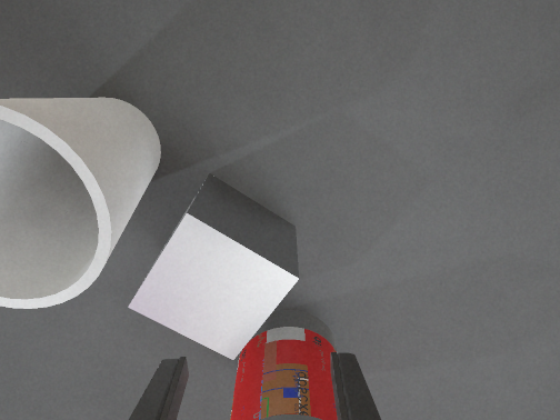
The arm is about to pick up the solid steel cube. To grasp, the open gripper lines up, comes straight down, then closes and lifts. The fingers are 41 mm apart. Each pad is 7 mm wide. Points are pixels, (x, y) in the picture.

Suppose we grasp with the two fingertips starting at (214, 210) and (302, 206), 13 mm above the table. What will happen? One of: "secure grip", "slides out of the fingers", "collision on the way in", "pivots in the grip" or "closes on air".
collision on the way in
